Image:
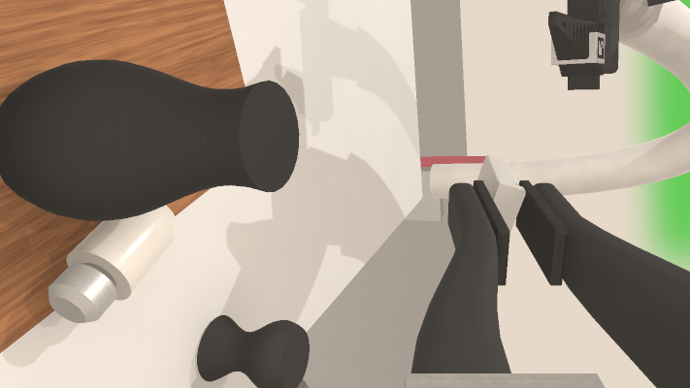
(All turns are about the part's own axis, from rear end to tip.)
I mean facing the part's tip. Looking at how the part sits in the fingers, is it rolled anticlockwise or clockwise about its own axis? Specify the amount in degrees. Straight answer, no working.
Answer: 15° anticlockwise
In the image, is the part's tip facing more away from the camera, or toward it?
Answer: Away
